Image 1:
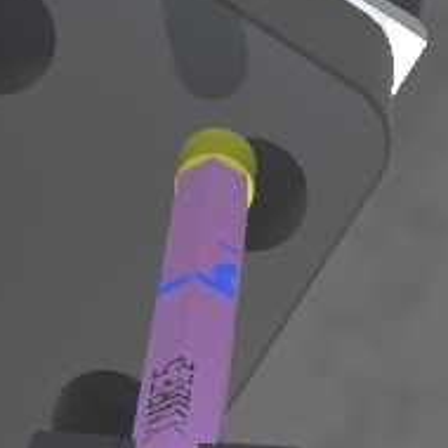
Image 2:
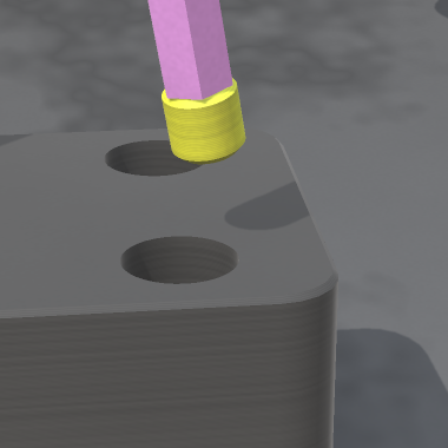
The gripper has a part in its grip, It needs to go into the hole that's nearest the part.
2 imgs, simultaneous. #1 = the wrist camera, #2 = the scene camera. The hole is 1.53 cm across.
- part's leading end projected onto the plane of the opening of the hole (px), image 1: [225, 138]
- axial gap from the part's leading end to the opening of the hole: 12.2 mm
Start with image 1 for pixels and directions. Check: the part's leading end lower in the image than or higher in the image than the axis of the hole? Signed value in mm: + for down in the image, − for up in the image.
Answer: -7.5
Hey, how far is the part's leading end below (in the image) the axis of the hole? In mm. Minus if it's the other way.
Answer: -7.5
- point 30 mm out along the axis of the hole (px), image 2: [175, 27]
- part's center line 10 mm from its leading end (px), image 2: [197, 78]
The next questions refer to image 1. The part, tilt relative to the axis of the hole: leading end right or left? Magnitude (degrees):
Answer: 0.7 deg left
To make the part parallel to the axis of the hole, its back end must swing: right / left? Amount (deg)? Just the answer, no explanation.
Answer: 0.7 deg left
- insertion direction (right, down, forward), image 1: [0.00, -0.40, 0.92]
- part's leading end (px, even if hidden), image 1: [217, 160]
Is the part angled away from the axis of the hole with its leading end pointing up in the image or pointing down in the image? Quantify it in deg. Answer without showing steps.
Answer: 11.9 deg up
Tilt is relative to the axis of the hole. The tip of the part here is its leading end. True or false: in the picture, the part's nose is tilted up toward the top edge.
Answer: True
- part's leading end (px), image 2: [209, 149]
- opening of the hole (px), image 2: [179, 259]
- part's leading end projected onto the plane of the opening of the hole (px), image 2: [210, 237]
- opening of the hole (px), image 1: [250, 195]
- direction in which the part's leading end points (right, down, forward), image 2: [0.15, 0.79, 0.60]
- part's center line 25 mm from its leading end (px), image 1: [204, 253]
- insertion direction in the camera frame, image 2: [0.00, 0.87, 0.49]
